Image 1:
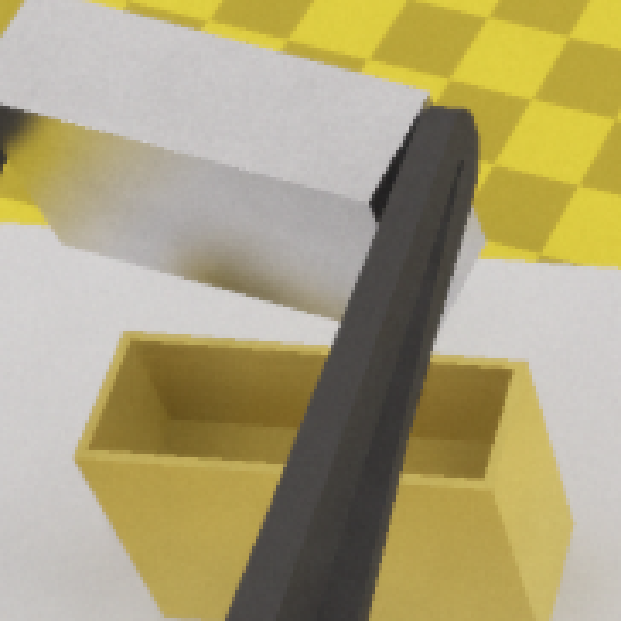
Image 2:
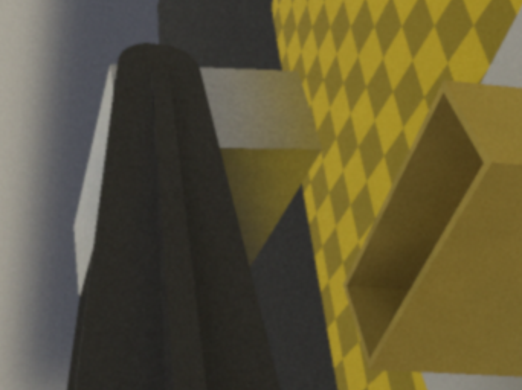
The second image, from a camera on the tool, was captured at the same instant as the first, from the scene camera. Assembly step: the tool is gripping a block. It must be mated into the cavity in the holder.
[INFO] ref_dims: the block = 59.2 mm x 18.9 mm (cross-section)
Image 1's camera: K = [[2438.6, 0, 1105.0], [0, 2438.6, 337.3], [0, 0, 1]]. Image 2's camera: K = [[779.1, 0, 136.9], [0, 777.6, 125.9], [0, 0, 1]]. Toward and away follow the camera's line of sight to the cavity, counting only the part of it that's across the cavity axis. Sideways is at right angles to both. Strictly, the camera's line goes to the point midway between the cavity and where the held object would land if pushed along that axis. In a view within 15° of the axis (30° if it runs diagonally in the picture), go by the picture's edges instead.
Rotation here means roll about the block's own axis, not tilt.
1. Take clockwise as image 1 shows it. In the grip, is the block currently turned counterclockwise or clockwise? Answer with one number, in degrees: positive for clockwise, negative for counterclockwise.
12
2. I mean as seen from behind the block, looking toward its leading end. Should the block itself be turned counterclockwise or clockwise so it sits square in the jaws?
counterclockwise
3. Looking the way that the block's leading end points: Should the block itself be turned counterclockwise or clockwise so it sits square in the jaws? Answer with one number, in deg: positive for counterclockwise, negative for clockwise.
12
